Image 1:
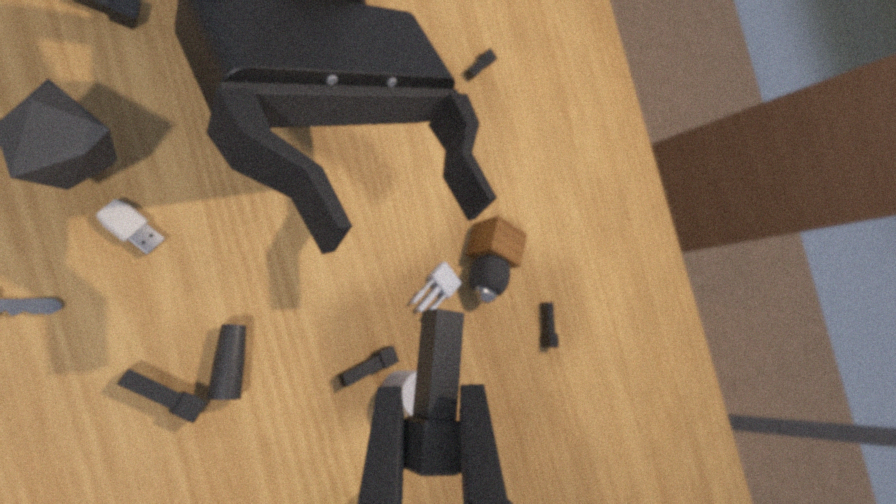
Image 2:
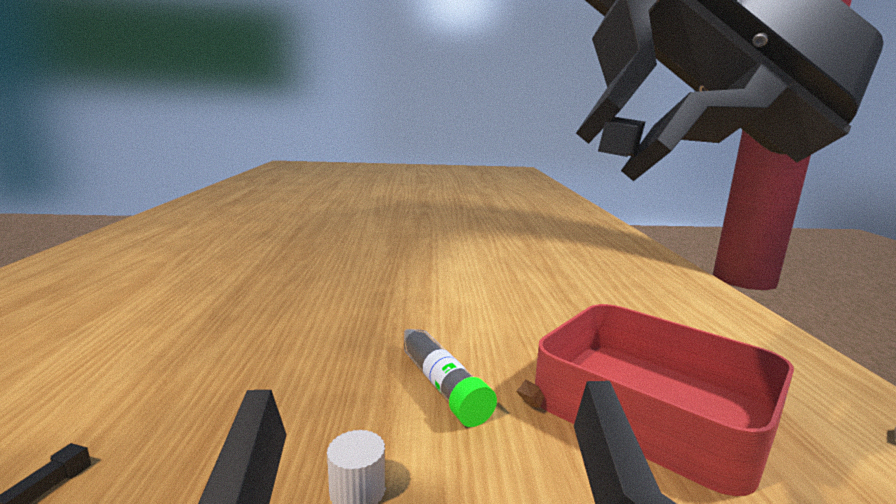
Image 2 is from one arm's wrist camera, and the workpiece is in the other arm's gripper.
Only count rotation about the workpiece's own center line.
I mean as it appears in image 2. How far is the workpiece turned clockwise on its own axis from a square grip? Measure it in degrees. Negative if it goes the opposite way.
-29

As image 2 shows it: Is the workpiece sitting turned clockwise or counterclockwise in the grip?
counterclockwise
